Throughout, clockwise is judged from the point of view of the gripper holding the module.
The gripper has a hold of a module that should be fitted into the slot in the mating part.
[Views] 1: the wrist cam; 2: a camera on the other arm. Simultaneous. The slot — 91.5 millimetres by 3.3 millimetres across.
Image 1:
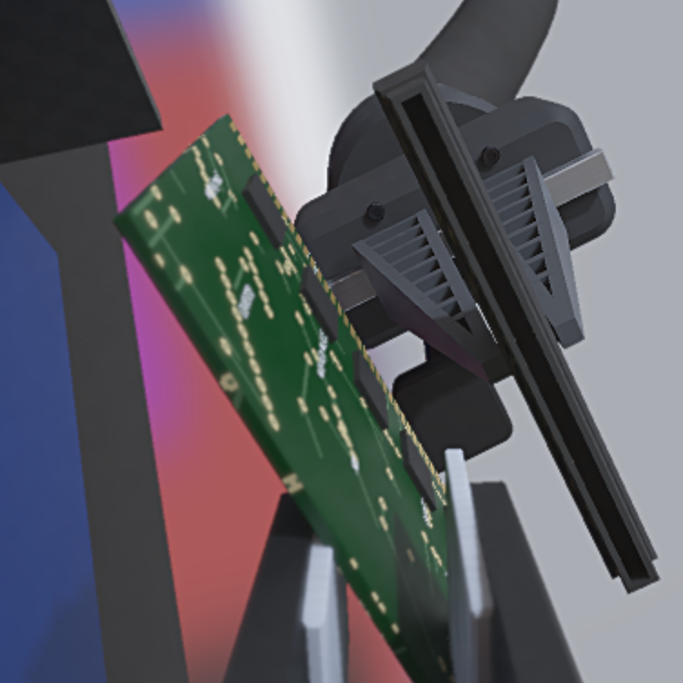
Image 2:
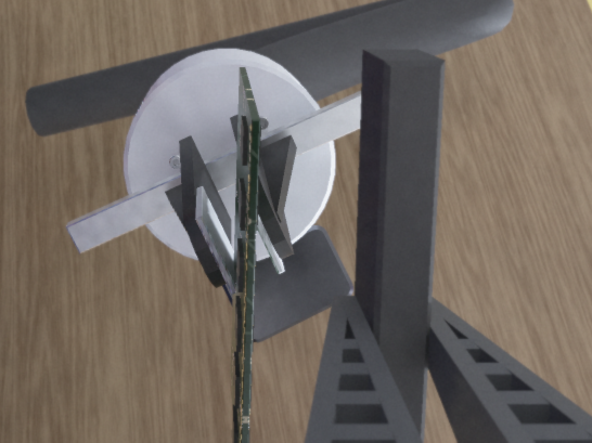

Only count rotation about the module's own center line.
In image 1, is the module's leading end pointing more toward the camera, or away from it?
away
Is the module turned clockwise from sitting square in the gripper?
no
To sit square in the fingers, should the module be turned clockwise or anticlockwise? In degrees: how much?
clockwise, 26 degrees
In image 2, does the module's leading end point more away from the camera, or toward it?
toward
